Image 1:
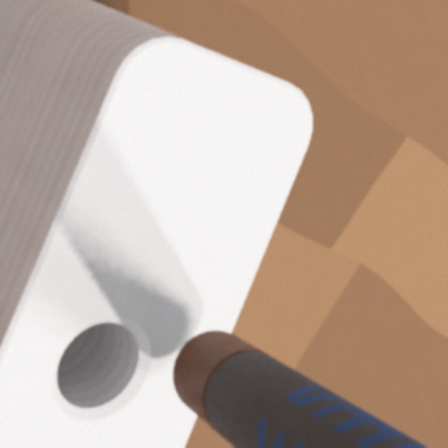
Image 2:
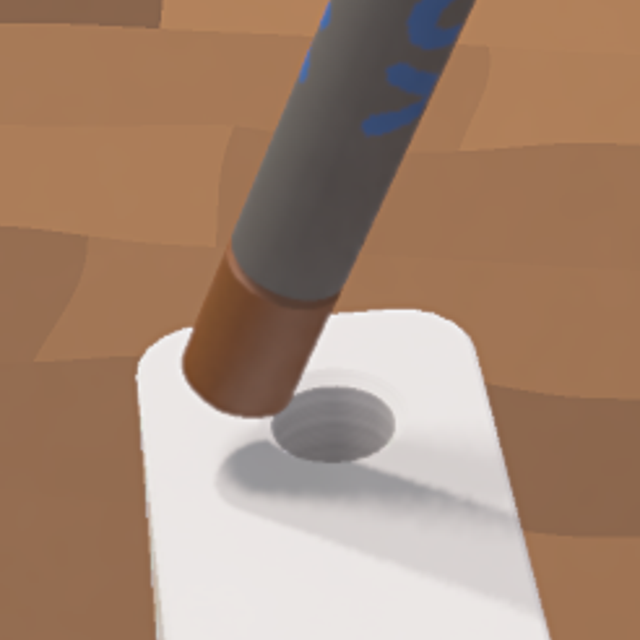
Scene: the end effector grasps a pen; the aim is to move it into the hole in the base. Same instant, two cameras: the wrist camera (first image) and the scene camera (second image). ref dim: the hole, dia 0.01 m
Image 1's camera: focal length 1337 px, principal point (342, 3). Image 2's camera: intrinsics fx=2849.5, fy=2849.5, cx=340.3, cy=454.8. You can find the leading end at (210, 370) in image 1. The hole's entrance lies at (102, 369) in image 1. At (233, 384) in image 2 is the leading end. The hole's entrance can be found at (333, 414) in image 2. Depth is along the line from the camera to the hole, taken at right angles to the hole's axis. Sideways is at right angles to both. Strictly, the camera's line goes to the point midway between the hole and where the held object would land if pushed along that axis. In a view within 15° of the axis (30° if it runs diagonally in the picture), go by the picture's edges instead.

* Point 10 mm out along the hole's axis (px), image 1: (145, 408)
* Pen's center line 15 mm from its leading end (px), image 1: (253, 400)
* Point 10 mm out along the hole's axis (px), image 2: (331, 313)
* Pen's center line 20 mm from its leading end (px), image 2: (317, 194)
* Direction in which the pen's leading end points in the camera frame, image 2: [-0.32, 0.66, 0.67]
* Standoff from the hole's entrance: 7 mm
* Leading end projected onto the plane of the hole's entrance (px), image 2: (237, 459)
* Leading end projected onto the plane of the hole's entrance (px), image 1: (176, 343)
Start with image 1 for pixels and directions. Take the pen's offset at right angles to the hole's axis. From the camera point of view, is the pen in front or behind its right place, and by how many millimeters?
Behind, 6 mm
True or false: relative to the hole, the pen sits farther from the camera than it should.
True
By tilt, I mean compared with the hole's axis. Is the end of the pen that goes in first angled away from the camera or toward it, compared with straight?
away
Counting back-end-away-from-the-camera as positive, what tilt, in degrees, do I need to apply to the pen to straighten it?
21 degrees
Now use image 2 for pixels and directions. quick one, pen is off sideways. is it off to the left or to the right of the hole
to the left
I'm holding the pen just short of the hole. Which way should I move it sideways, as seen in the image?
Right.
